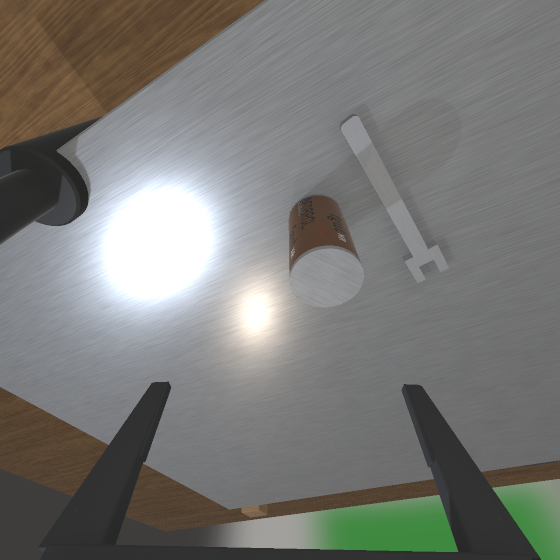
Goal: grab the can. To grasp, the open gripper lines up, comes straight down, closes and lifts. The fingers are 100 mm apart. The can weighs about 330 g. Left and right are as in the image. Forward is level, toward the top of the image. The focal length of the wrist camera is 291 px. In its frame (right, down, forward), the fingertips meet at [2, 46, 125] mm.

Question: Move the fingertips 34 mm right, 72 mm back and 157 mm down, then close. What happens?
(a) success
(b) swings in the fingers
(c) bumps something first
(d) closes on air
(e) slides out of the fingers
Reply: e

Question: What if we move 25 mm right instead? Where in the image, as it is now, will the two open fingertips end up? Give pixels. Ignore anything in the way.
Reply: [227, 385] and [460, 387]
